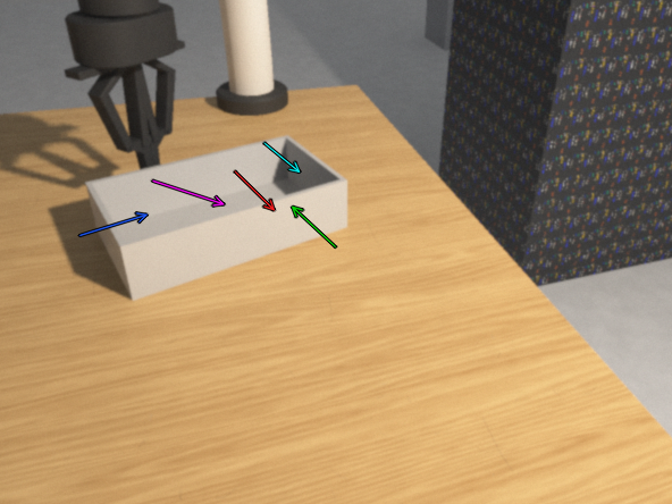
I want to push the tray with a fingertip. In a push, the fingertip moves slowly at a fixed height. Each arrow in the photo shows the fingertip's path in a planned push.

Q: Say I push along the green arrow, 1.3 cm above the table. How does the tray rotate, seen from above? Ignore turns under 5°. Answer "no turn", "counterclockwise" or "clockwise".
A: counterclockwise
